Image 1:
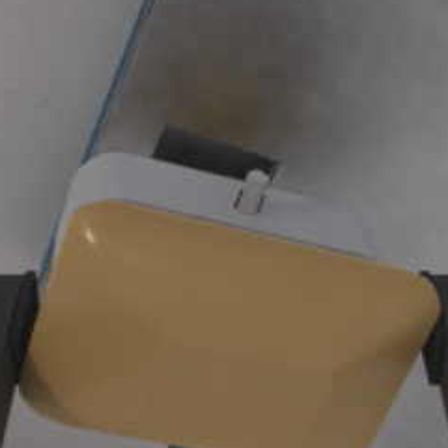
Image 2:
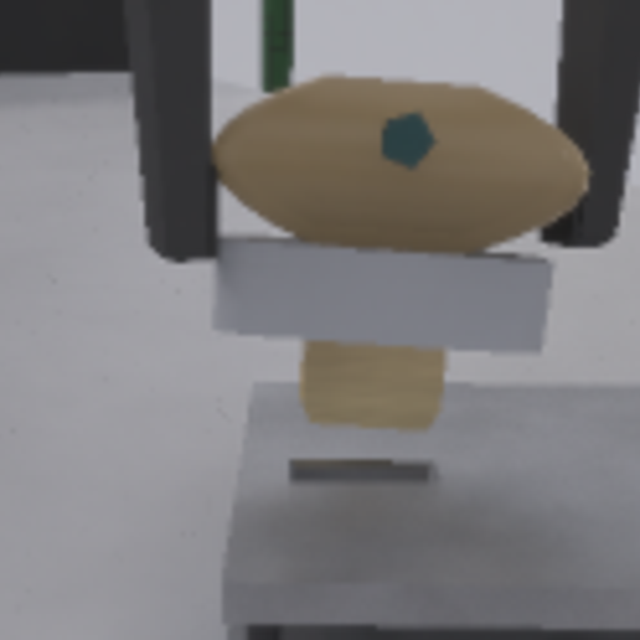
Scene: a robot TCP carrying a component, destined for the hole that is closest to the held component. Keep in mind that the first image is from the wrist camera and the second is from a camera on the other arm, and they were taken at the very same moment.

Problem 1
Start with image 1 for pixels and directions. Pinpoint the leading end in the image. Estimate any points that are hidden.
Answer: x=210, y=198
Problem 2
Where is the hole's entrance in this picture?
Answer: x=211, y=173
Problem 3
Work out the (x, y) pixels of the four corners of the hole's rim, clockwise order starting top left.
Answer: x=164, y=127, x=281, y=165, x=256, y=216, x=142, y=180
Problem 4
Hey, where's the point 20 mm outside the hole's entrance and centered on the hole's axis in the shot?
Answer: x=210, y=237
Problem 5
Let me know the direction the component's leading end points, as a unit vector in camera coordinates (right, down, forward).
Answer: [-0.08, -0.46, 0.88]
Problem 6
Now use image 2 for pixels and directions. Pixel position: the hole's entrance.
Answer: x=363, y=471
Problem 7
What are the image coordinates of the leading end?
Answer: x=365, y=422
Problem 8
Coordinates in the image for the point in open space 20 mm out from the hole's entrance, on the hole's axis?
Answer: x=368, y=348
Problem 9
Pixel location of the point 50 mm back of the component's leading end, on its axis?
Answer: x=397, y=91
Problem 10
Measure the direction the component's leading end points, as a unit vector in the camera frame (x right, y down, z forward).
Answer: [-0.07, 0.94, 0.34]
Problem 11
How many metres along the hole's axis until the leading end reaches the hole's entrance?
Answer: 0.008 m
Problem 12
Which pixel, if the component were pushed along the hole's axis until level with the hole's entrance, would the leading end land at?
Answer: x=363, y=471
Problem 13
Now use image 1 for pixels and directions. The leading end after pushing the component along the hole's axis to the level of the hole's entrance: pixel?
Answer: x=211, y=173
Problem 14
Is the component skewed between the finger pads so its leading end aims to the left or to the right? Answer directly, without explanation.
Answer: Left
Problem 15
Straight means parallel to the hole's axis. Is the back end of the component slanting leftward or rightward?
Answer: It slants rightward.
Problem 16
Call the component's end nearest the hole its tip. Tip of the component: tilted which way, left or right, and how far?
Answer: 5° to the left
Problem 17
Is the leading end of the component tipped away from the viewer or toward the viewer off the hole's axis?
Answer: Away
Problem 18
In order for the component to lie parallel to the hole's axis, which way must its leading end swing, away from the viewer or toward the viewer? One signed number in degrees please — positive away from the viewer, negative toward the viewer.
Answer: -2
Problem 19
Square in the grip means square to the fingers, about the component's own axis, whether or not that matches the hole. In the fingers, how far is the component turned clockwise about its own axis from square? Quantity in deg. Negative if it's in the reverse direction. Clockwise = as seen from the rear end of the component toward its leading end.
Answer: 19
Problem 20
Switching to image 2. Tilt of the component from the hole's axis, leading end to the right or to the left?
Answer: Left
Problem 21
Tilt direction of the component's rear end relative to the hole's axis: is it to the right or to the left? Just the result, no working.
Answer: Right
